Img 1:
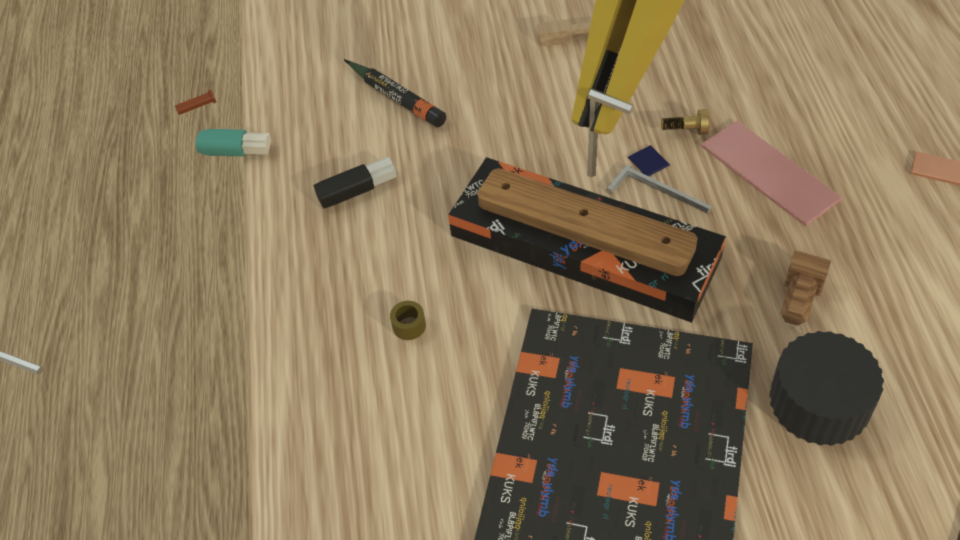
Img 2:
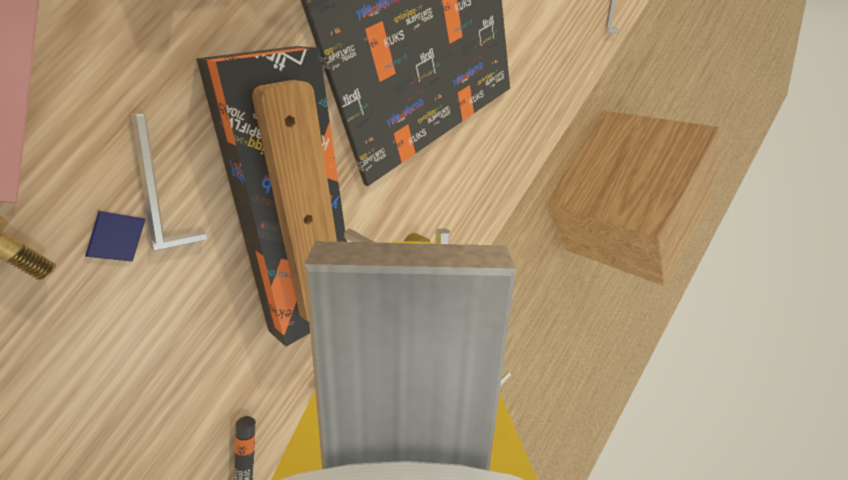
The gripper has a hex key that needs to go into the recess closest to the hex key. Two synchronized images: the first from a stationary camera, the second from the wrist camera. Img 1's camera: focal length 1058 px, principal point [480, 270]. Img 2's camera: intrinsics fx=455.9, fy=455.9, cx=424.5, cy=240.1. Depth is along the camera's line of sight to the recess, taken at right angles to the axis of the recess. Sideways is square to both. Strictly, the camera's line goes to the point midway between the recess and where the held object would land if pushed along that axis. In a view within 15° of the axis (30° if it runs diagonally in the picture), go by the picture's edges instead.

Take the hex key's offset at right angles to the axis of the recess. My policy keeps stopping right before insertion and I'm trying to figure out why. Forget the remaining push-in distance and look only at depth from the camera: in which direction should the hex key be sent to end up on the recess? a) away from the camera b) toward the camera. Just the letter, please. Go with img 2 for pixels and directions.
a

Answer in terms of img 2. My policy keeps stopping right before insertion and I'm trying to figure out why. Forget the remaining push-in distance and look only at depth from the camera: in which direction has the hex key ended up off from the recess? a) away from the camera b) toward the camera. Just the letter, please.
b

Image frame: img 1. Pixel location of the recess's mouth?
[583, 212]

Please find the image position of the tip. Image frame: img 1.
[591, 174]

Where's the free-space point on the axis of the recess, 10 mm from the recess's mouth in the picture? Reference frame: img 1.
[583, 200]

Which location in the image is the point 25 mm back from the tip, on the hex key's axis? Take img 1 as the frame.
[593, 140]

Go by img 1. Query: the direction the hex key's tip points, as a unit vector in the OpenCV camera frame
[0.05, 0.60, 0.80]

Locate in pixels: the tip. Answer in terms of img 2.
[348, 233]

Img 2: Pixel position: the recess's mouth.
[308, 219]

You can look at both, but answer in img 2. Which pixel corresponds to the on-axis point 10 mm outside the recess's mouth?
[319, 225]

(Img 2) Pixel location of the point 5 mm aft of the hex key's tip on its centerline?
[355, 237]

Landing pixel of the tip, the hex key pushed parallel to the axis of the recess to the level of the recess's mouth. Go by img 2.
[306, 212]

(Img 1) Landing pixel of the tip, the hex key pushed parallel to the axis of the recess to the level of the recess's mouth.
[590, 214]
